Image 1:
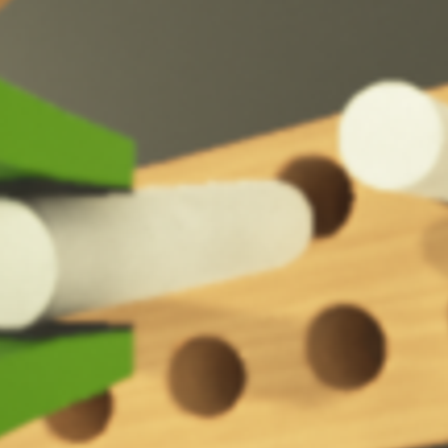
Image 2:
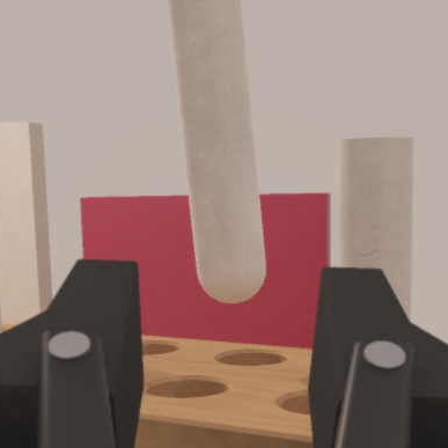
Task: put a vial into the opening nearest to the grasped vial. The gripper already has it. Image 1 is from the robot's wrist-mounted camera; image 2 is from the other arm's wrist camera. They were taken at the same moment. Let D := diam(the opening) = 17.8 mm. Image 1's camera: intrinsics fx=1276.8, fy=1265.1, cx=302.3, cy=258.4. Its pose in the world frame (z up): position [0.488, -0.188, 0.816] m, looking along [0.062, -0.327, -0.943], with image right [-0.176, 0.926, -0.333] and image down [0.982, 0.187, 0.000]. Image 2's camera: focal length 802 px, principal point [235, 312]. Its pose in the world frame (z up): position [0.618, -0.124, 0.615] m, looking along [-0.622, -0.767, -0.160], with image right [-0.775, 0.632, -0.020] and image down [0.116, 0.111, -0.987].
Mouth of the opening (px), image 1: [312, 197]
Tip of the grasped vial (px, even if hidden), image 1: [284, 221]
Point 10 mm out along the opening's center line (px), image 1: [295, 195]
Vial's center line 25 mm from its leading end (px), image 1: [229, 229]
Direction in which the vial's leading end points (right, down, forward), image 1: [0.36, -0.08, 0.93]
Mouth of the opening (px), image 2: [252, 356]
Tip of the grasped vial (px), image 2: [234, 302]
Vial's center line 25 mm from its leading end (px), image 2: [224, 198]
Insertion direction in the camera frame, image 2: [0.02, 0.99, 0.16]
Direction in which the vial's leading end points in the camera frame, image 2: [0.10, 0.97, 0.20]
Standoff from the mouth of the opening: 14.4 mm
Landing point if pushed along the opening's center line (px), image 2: [236, 360]
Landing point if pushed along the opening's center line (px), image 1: [308, 223]

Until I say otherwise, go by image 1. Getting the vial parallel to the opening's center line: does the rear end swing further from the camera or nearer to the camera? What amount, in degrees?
1 degree nearer

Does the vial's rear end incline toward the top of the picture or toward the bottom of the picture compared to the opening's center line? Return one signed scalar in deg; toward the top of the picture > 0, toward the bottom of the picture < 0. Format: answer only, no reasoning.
-5
